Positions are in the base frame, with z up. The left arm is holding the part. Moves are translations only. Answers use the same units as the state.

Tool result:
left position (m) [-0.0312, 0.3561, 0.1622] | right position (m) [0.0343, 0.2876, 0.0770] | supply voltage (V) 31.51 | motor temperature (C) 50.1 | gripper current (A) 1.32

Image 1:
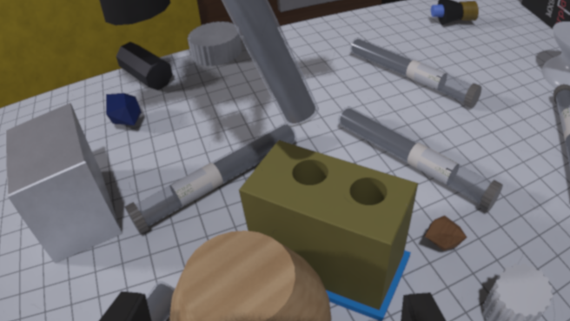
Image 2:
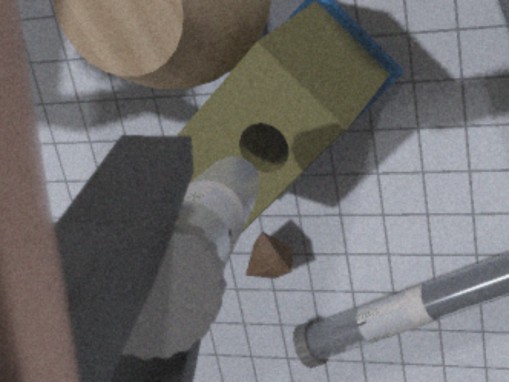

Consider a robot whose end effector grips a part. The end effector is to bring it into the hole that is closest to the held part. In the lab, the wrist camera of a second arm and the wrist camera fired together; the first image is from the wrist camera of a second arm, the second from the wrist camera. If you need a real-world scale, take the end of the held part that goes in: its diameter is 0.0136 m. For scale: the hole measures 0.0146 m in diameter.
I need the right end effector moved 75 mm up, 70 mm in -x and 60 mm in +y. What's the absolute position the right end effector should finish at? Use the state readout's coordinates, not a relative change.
[-0.0357, 0.3476, 0.1520]
